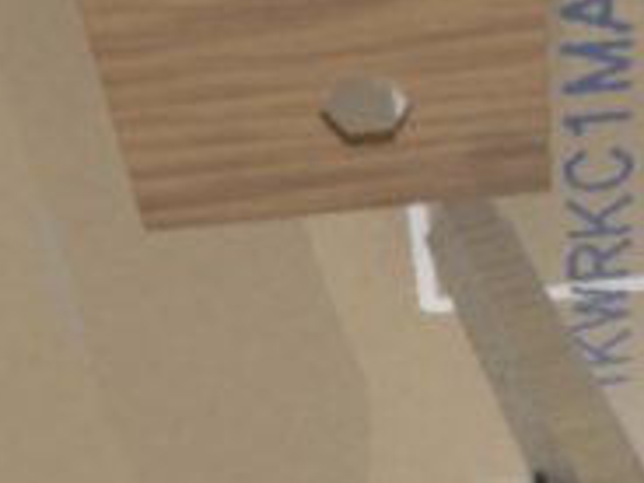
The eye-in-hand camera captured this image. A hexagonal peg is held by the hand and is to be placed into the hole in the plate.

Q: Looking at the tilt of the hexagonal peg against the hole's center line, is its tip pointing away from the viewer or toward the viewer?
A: Away

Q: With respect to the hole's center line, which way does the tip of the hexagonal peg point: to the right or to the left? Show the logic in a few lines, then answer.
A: Tip at [465, 227]
30 mm back along its center line: [545, 387]
If it were straight, that would be at [487, 407]
The difference has a component of 59.6 px to the right
At about 9.6 px/mm, that's 59.6 / 9.6 = 6.2 mm
Its back end leans asin(6.2 / 30) = 12° that way, so its tip points to the left
Answer: Left
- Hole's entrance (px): [365, 112]
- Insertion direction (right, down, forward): [-0.15, -0.64, 0.75]
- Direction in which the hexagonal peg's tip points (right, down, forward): [-0.35, -0.57, 0.74]
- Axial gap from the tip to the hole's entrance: 27.0 mm
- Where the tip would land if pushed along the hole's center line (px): [450, 103]
